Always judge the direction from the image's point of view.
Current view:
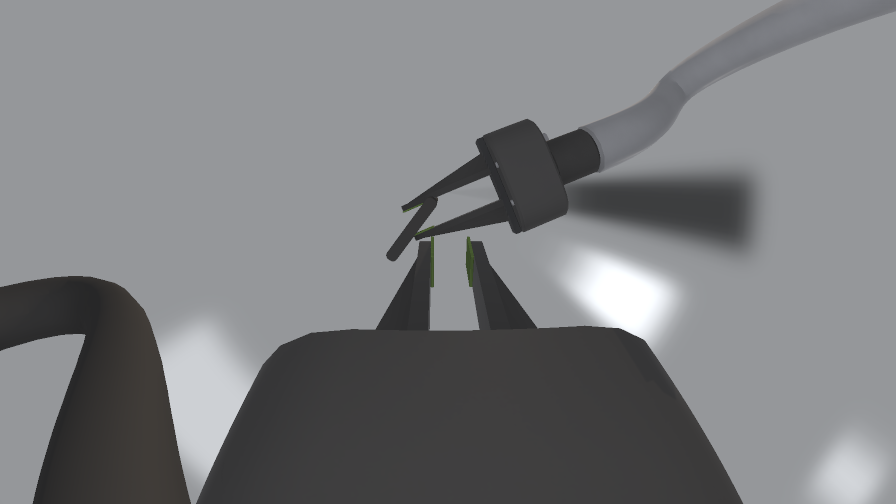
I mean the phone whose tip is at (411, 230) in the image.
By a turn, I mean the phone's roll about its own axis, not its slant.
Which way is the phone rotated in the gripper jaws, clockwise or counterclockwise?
Counterclockwise
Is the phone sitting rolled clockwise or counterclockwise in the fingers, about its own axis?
Counterclockwise
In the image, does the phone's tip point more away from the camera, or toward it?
Toward
